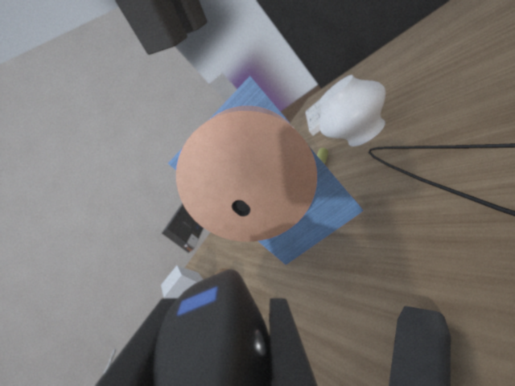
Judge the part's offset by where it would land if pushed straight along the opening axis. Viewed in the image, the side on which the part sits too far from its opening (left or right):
Left
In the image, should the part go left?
No
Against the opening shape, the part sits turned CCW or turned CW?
CW
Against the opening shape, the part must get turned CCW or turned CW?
CCW
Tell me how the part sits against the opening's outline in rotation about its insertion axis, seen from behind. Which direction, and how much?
Clockwise, 20.2 degrees
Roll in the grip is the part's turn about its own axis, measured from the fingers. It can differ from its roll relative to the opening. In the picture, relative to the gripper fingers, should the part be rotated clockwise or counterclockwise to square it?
It should be rotated clockwise.
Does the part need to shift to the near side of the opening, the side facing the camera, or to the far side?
near
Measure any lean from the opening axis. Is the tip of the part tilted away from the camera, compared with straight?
Yes
